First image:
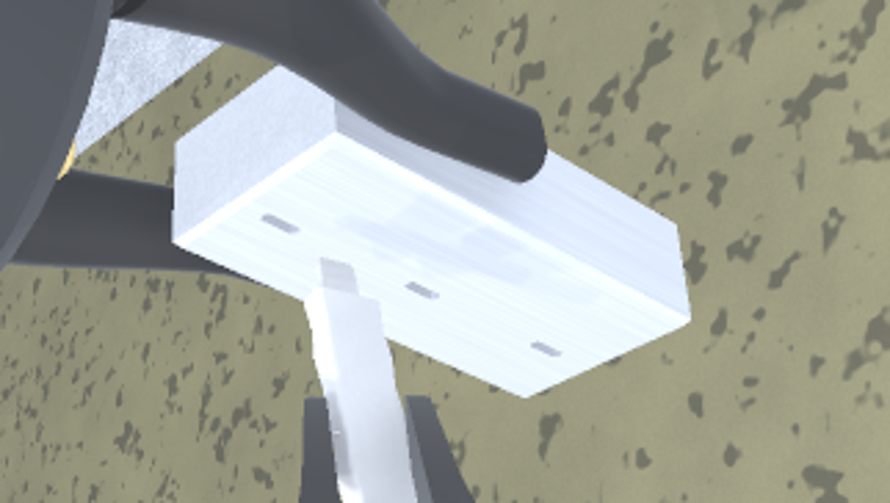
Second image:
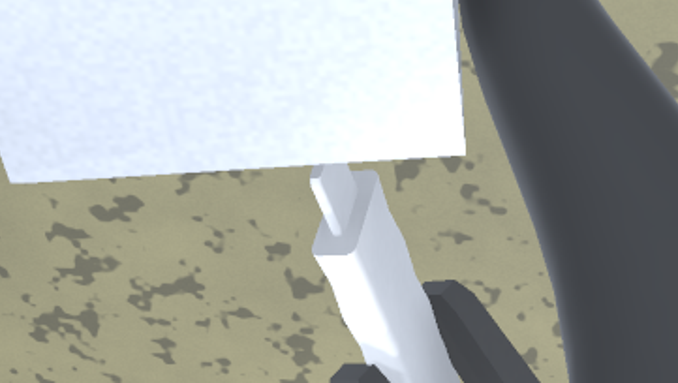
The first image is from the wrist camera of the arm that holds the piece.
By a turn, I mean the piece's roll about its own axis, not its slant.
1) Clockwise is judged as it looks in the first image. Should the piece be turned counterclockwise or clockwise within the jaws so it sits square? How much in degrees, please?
28° counterclockwise
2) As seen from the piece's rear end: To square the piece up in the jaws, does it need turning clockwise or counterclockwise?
Counterclockwise
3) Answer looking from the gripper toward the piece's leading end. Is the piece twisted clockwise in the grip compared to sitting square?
Yes
